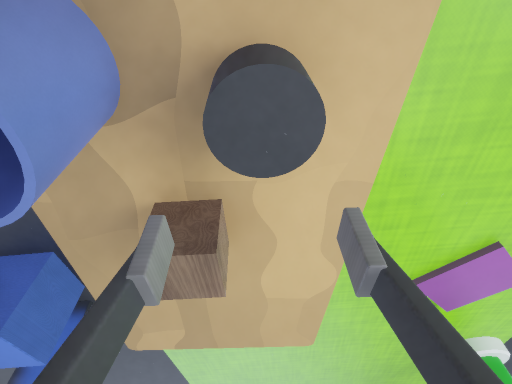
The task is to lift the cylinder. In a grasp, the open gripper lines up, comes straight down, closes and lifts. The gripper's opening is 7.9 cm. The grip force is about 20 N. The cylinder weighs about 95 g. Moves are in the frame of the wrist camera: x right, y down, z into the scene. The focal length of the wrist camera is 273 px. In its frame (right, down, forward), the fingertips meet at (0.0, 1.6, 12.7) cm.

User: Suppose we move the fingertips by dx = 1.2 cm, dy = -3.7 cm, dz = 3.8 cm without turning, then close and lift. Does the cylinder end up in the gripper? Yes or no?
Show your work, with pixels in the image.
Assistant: Open fingertips: (209, 160) and (339, 155)
Their height above the table: 1.9 cm
Way in: clear.
The fingers overlap it by 1.9 cm from their tips.
They meet a corner or a slope.
That's too steep for friction to hold.
Answer: No

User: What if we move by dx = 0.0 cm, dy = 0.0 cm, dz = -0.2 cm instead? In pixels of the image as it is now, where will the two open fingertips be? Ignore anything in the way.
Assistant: (169, 230) and (340, 224)

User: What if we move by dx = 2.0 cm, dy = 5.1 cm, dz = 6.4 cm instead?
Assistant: (228, 290) and (340, 285)
